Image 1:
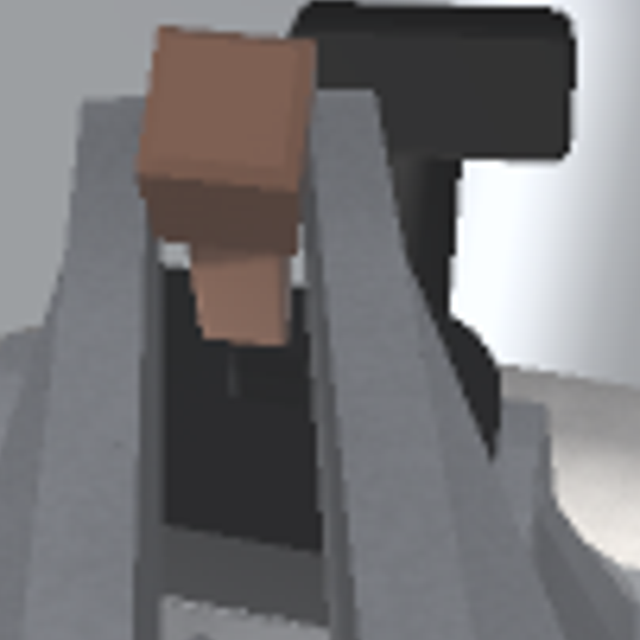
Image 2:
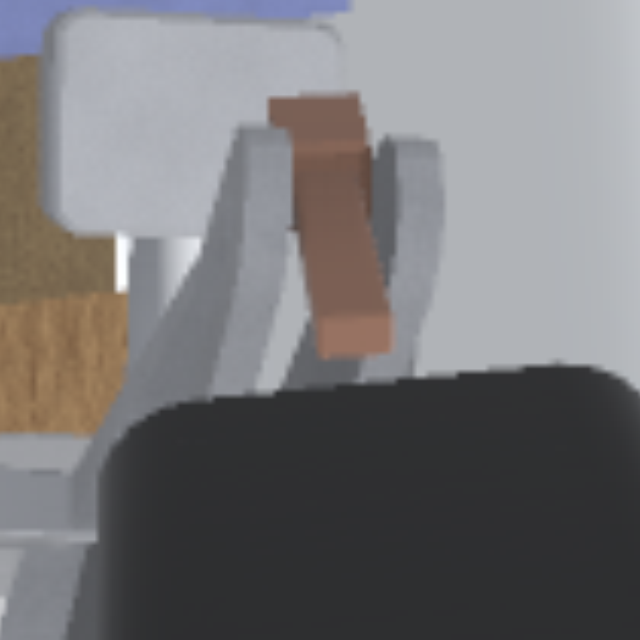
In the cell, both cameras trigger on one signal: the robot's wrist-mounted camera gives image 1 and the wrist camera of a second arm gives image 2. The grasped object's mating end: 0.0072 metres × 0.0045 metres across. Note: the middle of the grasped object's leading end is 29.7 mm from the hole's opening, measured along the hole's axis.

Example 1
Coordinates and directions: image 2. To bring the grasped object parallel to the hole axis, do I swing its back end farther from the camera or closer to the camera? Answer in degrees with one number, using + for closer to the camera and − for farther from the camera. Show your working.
Tip at (354, 337)
30 mm back along its center line: (326, 200)
If it were straight, that would be at (324, 199)
The difference has a component of 1.1 px farther from the camera
At about 8.68 px/mm, that's 1.1 / 8.68 = 0.1 mm
Its back end leans asin(0.1 / 30) = 0° that way
Answer: 0
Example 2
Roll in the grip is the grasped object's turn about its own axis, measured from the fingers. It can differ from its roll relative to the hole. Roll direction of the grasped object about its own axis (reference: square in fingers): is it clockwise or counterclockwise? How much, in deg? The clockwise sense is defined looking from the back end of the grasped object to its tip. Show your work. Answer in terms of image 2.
Across its tip, its midline runs from (316, 339) to (393, 334)
Square in the fingers, that would run from (316, 334) to (393, 340)
So it's rolled about 9° clockwise
Answer: 9° clockwise
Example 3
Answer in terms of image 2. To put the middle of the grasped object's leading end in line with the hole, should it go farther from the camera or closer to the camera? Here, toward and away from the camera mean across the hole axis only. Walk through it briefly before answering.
Image 2: tip at (354, 337), hole at (380, 485)
Image 1: tip at (246, 317), hole at (268, 376)
Let g be the gap along the axis, d the offset away from image 2's camera, and s the offset to the right in image 2
s ≈ 0.5 mm
In image 2 it looks 14.0 mm out along the axis: 0.56 g - 0.83 d = 14.0
In image 1 it looks 5.0 mm out along the axis: 0.26 g - 0.91 d + 0.33 s = 5.0
Solving: g = 29.7 mm, d = 3.2 mm
Answer: Closer
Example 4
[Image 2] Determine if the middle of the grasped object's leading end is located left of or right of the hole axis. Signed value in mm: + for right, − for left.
0.5
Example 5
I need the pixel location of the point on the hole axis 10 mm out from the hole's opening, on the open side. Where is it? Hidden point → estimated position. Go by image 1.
(267, 348)
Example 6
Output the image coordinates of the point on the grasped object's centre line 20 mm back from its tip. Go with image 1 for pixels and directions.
(239, 241)
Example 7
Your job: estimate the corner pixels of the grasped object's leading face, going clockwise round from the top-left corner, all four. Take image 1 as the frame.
(207, 286), (293, 297), (286, 348), (200, 338)
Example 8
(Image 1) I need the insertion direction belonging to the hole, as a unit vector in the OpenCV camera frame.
[0.12, 0.37, 0.92]
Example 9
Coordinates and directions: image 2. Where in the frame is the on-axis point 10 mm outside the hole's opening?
(366, 420)
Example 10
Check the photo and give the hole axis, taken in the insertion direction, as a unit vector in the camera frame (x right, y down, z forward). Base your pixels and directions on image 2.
[0.06, 0.58, -0.81]
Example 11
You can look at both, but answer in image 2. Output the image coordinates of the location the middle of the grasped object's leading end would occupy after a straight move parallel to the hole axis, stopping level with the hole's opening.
(393, 515)
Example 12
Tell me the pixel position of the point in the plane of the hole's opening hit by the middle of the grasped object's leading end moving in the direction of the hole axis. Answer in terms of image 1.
(253, 405)
